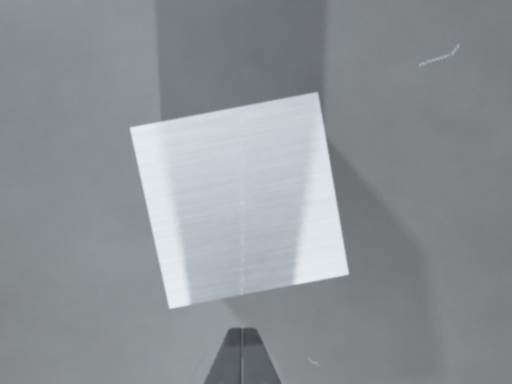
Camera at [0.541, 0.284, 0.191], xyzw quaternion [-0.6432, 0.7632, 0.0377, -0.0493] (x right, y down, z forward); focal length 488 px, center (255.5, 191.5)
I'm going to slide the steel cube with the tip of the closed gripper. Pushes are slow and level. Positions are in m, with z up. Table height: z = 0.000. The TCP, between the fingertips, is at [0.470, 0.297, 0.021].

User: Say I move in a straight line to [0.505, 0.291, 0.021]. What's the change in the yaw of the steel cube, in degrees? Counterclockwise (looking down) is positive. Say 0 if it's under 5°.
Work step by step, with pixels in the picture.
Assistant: The push goes from [242, 332] to [242, 236].
In the picture, it goes mostly up.
The center of mass is at [242, 191].
The push's line passes through the center of mass.
Pushing up, through the center of mass, slides it with almost no turn.
Answer: 0

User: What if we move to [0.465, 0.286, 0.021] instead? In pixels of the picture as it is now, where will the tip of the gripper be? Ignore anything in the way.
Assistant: [274, 340]
